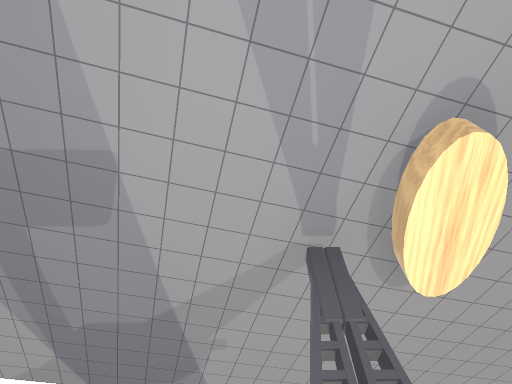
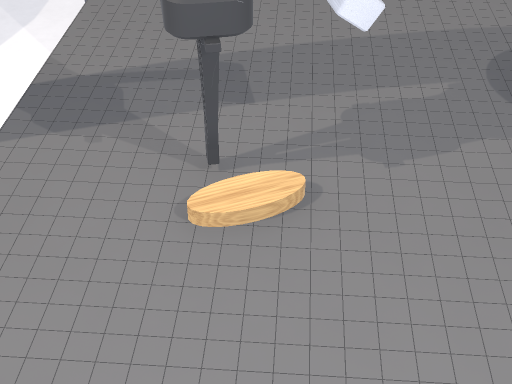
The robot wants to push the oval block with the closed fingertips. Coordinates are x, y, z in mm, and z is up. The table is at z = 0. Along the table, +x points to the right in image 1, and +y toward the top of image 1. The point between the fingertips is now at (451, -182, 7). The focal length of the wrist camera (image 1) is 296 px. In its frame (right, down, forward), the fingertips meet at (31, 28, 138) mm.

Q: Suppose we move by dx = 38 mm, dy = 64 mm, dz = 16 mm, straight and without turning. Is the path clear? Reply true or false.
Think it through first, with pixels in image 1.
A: Path of the gripper's tip: (322, 253) to (486, 138)
Height above the table: 7 mm to 23 mm
Nothing is in the way.
Answer: true

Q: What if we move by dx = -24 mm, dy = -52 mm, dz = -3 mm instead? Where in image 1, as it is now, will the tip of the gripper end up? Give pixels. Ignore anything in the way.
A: (268, 314)
